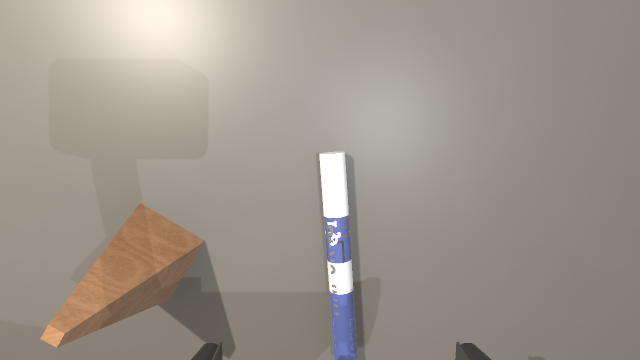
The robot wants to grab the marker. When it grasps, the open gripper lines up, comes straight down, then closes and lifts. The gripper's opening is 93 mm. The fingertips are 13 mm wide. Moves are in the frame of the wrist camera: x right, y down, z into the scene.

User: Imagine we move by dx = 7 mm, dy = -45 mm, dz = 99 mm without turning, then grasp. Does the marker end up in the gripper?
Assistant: Yes.
